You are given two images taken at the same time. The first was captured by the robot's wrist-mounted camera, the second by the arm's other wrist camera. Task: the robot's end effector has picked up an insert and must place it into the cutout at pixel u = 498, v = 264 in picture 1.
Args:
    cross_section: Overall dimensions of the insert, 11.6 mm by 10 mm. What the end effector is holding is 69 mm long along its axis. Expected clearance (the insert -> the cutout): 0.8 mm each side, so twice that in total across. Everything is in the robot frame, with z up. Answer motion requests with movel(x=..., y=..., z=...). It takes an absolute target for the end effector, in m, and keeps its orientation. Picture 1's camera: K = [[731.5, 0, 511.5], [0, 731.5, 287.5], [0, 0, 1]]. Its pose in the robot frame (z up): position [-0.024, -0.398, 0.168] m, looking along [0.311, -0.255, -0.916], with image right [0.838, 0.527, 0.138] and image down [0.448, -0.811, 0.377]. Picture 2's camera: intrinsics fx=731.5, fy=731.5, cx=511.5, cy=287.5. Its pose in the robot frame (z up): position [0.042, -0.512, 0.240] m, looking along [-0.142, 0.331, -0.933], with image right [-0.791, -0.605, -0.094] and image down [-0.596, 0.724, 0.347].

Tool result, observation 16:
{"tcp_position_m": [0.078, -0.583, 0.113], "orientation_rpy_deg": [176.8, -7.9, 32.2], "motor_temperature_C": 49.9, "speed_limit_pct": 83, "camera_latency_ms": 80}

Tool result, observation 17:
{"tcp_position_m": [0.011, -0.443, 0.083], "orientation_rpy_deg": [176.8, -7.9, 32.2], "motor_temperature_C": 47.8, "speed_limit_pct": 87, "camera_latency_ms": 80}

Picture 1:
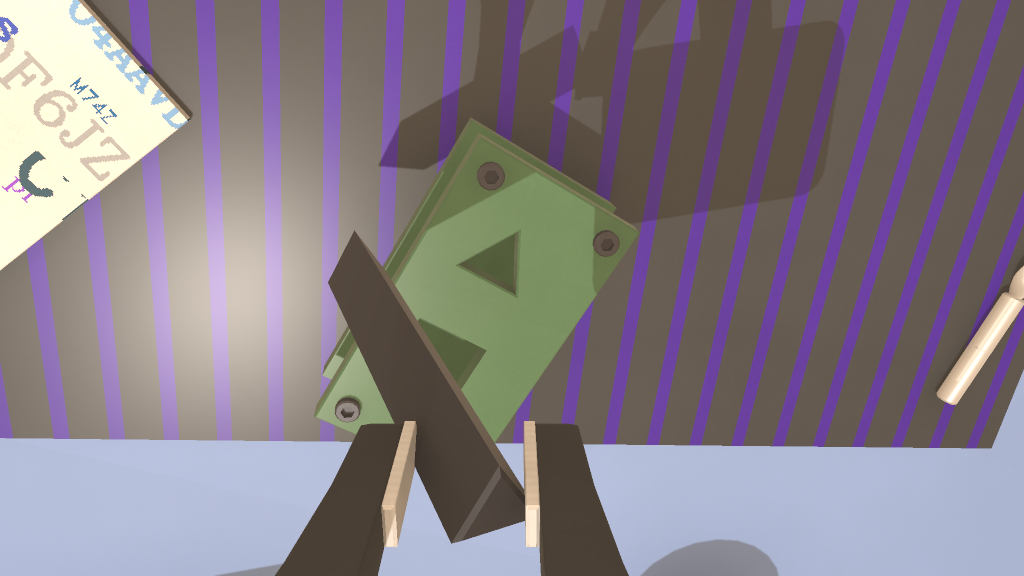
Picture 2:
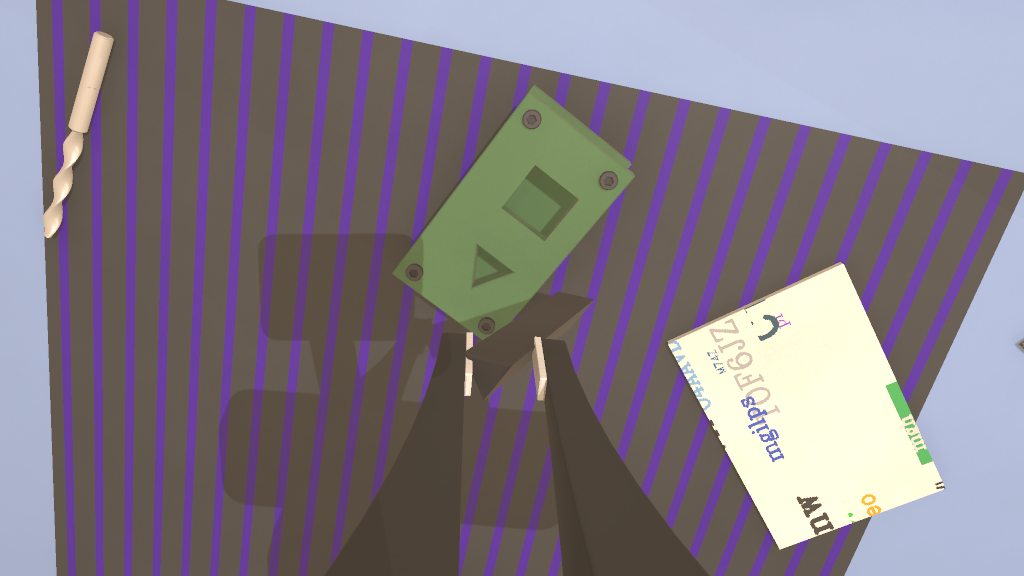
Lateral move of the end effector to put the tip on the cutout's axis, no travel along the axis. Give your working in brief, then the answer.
Now at [0.011, -0.443, 0.083]
Move by [0.027, 0.011, 0.000]
x: 0.011 + 0.027 = 0.038
y: -0.443 + 0.011 = -0.432
z: 0.083 + 0.000 = 0.083
So: movel(x=0.038, y=-0.432, z=0.083)
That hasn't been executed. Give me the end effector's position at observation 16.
[0.078, -0.583, 0.113]
